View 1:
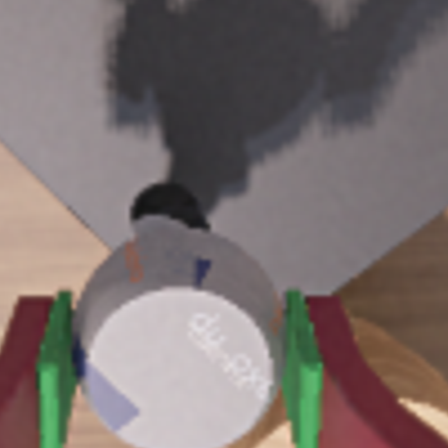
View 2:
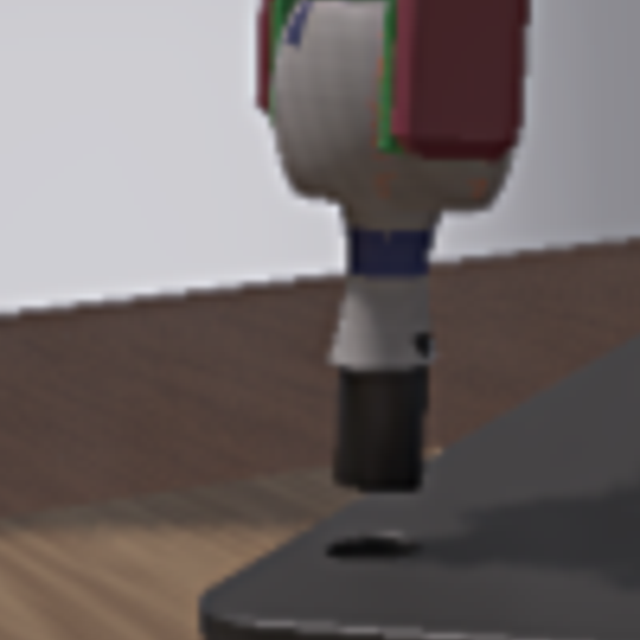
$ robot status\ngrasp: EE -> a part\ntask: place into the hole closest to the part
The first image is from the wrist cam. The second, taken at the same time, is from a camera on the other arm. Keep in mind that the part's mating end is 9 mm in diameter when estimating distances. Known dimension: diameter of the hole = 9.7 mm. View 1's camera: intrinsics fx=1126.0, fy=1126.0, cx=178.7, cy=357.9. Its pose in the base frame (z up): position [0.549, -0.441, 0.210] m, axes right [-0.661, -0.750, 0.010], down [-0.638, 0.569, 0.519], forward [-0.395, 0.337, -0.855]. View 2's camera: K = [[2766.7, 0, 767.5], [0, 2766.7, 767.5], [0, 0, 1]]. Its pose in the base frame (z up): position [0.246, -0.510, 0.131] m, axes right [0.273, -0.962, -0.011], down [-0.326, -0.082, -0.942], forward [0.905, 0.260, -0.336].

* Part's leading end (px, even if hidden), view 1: (179,234)
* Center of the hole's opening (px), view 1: (165,214)
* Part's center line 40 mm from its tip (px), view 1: (179,348)
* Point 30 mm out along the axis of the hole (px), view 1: (165,313)
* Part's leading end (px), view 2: (378,485)
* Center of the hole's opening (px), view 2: (374,547)
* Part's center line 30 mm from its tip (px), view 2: (393,182)
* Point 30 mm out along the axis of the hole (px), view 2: (356,252)
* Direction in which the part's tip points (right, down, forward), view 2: [-0.09, 0.96, 0.27]
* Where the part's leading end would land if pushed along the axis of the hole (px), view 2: (382,551)
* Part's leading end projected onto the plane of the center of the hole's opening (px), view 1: (178,214)

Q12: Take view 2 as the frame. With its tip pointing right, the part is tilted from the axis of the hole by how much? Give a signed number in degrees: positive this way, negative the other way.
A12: -6

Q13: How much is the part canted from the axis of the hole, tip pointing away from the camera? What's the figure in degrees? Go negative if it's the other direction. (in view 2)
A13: -3

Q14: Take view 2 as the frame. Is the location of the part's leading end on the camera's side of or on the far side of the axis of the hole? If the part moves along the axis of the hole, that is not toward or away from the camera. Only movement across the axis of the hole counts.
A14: Camera's side

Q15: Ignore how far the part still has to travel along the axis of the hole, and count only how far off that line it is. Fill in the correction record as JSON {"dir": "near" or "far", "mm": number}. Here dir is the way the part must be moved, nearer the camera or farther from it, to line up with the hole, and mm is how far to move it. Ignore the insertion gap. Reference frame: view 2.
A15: {"dir": "far", "mm": 1.8}
